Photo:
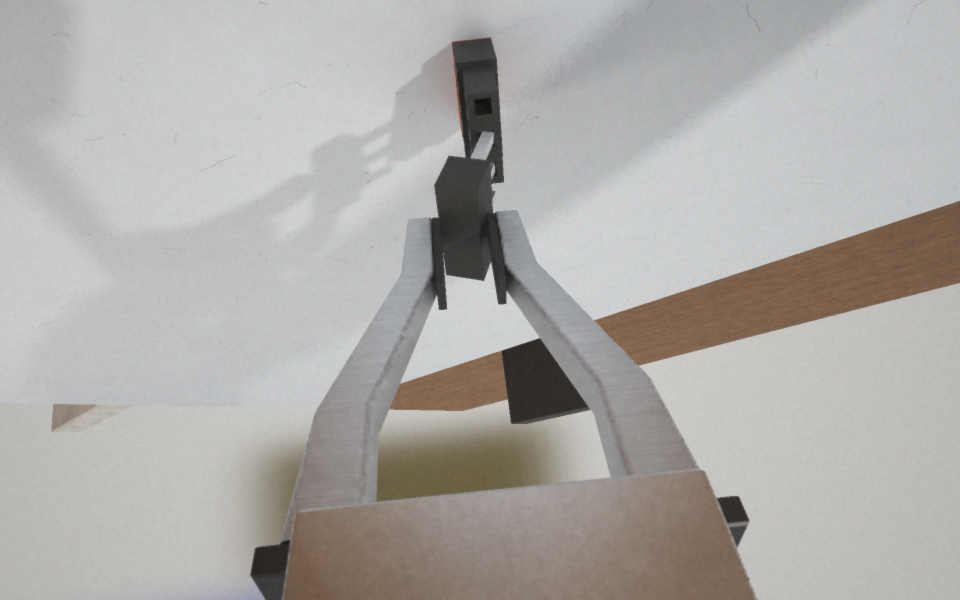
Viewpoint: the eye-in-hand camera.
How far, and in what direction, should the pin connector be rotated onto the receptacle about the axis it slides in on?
2 degrees counterclockwise
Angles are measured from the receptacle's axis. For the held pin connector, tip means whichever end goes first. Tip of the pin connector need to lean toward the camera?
No
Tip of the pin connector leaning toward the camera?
Yes
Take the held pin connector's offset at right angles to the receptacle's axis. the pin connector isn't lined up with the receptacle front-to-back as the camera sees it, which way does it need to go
forward, toward the camera
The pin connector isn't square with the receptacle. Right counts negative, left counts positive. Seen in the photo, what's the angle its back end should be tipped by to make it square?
-21°
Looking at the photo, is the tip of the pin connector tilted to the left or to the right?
To the right.
